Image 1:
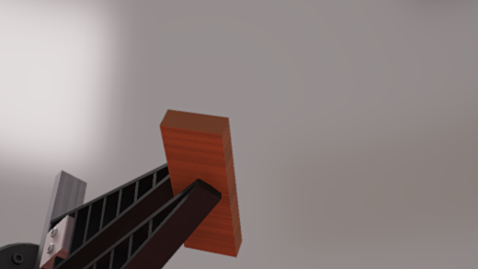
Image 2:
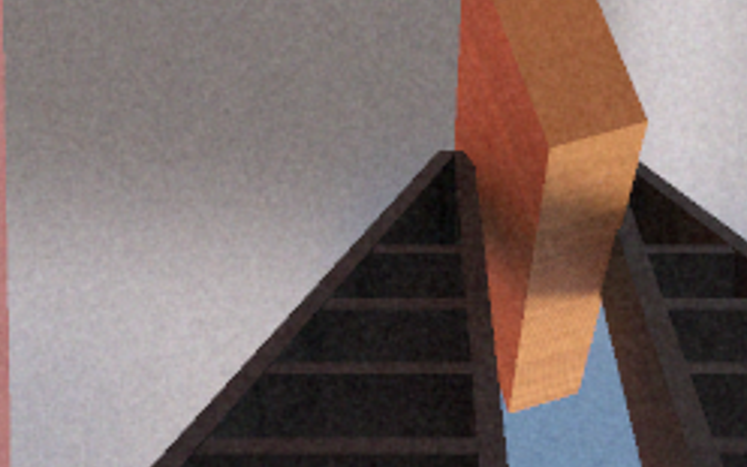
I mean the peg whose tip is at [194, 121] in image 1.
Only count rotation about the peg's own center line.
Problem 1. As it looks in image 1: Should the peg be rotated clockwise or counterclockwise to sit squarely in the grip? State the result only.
Counterclockwise
